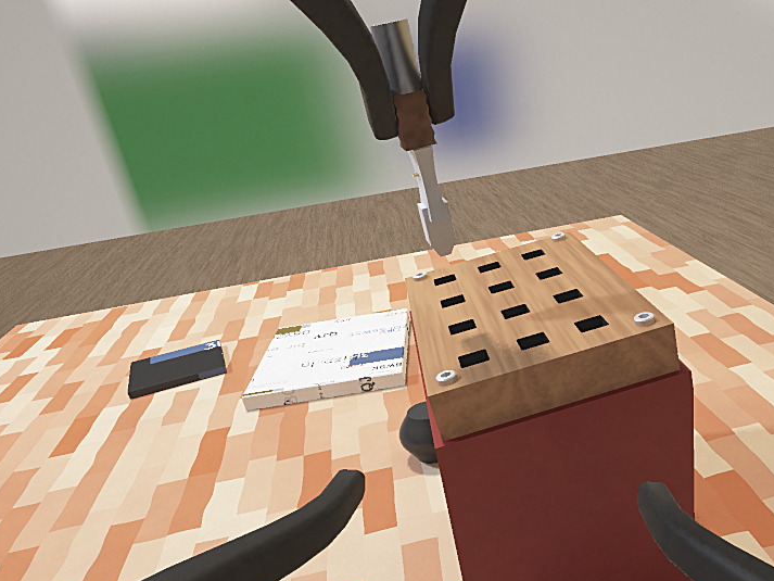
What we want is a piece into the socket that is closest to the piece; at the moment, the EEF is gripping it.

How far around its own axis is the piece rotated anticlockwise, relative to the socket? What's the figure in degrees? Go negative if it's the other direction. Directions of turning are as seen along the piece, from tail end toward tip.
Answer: 5
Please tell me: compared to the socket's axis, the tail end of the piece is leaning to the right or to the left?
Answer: Right
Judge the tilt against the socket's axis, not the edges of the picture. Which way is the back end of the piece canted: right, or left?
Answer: It's canted right.
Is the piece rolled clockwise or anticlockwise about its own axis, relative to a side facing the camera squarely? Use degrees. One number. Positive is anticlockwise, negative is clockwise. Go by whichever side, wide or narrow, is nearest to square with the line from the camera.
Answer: 8
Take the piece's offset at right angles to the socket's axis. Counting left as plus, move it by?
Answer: 0.9 mm
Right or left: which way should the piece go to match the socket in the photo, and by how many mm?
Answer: Left, 0.9 mm
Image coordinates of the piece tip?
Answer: (444, 254)
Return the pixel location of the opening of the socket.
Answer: (462, 326)
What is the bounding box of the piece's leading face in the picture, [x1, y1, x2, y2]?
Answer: [438, 251, 451, 257]
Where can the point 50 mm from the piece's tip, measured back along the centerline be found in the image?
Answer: (395, 51)
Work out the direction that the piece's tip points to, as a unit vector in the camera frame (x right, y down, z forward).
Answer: [0.18, 0.86, 0.49]
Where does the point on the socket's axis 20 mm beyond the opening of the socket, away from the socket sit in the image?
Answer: (443, 260)
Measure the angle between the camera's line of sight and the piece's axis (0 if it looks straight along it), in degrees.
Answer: 73 degrees
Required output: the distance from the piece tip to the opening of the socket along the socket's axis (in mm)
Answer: 21.6 mm
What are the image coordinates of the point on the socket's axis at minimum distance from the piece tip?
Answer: (441, 254)
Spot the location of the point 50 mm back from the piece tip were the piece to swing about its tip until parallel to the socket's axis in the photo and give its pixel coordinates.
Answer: (387, 53)
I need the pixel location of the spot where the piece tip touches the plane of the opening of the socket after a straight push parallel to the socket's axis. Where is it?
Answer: (465, 326)
